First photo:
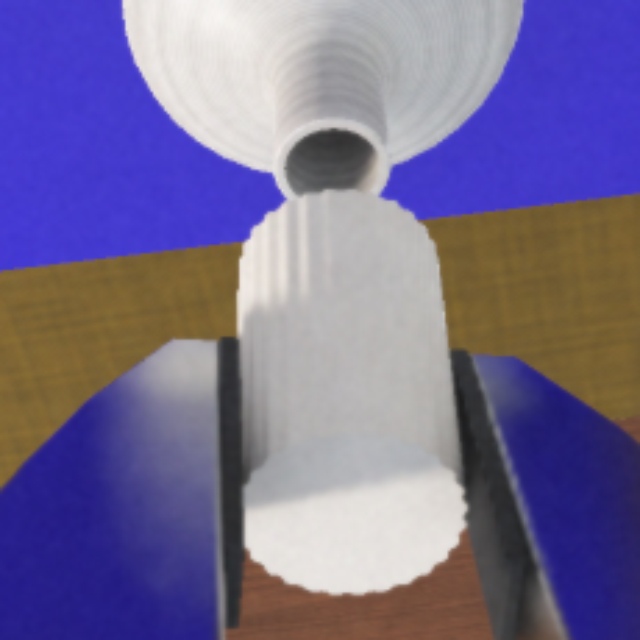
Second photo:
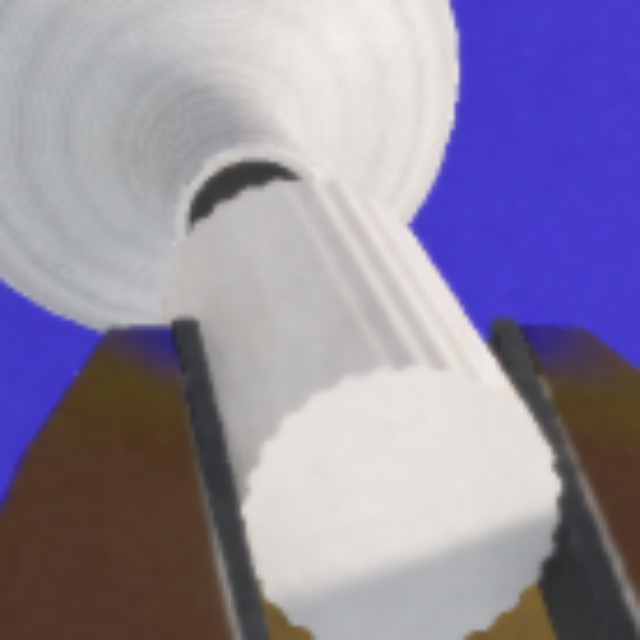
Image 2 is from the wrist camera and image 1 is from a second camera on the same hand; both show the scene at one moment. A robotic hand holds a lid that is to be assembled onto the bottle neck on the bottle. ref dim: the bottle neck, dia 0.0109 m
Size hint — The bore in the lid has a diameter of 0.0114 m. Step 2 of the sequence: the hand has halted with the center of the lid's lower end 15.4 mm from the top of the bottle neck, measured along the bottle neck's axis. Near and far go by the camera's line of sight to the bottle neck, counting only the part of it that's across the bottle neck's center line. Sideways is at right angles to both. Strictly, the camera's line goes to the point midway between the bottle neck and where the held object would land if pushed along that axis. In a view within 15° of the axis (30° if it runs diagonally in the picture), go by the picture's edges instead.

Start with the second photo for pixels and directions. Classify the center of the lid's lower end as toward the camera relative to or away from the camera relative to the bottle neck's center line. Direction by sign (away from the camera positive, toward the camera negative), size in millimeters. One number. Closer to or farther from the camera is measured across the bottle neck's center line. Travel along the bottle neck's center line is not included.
0
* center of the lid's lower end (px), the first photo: (338, 270)
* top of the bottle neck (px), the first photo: (332, 168)
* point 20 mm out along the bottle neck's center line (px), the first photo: (340, 303)
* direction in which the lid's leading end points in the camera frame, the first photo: [0.02, -0.65, 0.76]
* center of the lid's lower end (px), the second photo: (294, 306)
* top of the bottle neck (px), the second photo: (252, 221)
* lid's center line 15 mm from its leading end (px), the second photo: (344, 401)
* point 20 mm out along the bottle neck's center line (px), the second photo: (308, 334)
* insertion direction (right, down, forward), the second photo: [0.00, -0.29, 0.96]
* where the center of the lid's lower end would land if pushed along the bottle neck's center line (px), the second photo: (252, 221)
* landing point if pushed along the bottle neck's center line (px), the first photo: (332, 168)
